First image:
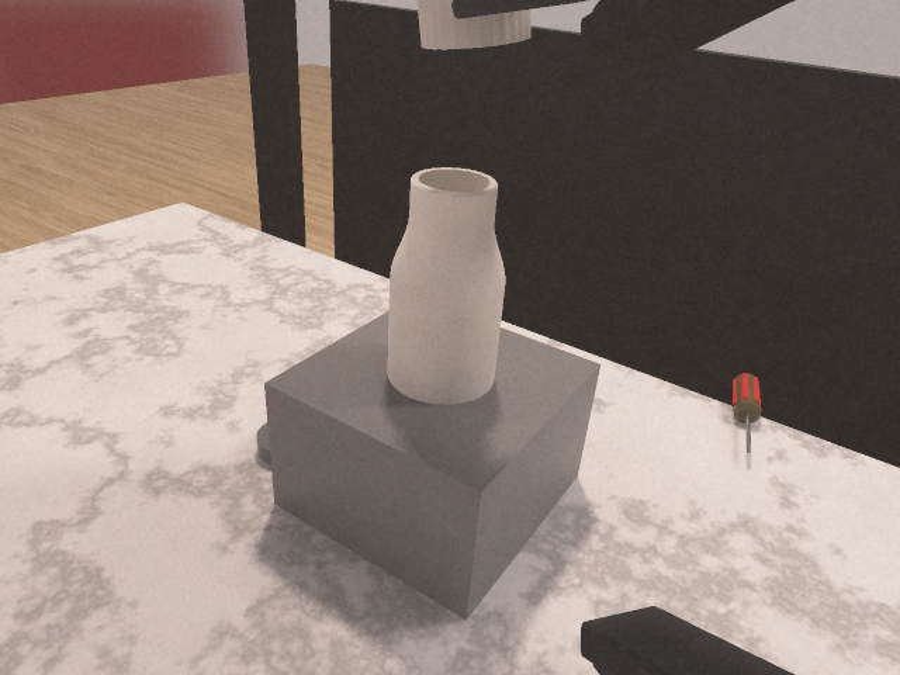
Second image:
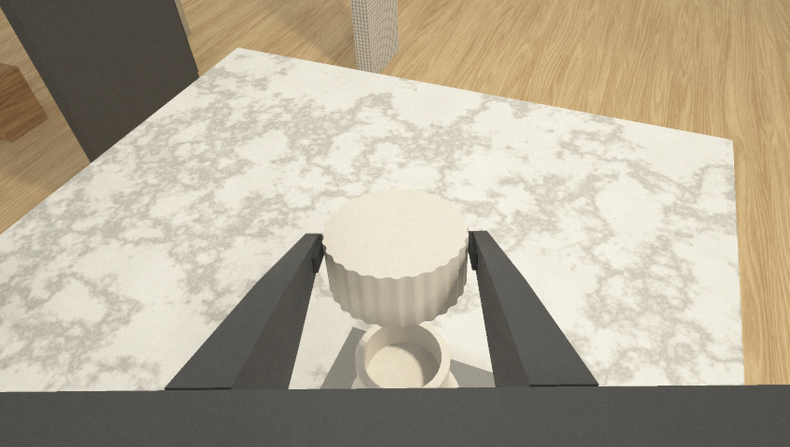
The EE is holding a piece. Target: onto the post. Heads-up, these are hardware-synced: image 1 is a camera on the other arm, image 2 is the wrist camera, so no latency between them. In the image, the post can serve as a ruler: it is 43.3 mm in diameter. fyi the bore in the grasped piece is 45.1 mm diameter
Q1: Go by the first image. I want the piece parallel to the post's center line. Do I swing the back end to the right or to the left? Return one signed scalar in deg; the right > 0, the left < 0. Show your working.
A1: Lower end at [476, 41]
10 mm back along its center line: [474, 16]
If it were straight, that would be at [477, 16]
The difference has a component of 3.4 px to the left
At about 2.28 px/mm, that's 3.4 / 2.28 = 1.5 mm
Its back end leans asin(1.5 / 10) = 9° that way, so its lower end points to the right
Final answer: 9
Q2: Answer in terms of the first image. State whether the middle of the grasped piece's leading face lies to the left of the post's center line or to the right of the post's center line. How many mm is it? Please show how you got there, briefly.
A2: Lower end at [476, 41], post at [454, 180]
Gap along the axis ≈ 63.8 mm
Pushed straight on, it lands at [465, 181]
Its miss has a component of 10.6 px to the right
Scale that way ≈ 2.03 px/mm
Offset = 10.6 / 2.03 = 5.2 mm
Final answer: Right, 5.2 mm
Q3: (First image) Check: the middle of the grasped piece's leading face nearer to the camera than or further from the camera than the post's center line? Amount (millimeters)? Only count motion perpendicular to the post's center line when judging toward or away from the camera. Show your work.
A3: The first image: lower end at [476, 41], post at [454, 180]
The second image: lower end at [397, 276], post at [402, 355]
Let g be the gap along the axis, d the offset away from the first image's camera, and s the offset to the right in the first image
s ≈ 5.2 mm
In the first image it looks 60.7 mm out along the axis: 0.96 g + 0.3 d = 60.7
In the second image it looks 0.0 mm across the axis (right is positive): 0.99 d + 0.13 s = 0.0
Solving: g = 63.4 mm, d = -0.7 mm
Final answer: Nearer, 0.7 mm
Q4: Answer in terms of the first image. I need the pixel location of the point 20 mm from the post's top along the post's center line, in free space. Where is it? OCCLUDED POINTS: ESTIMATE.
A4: [457, 139]
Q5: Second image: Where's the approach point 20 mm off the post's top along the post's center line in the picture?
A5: [401, 331]
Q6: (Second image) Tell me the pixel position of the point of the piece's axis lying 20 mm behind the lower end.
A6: [395, 232]
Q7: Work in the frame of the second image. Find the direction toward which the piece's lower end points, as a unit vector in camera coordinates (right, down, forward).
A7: [0.04, 0.80, 0.60]
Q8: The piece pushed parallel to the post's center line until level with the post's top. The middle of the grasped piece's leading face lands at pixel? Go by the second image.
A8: [403, 365]
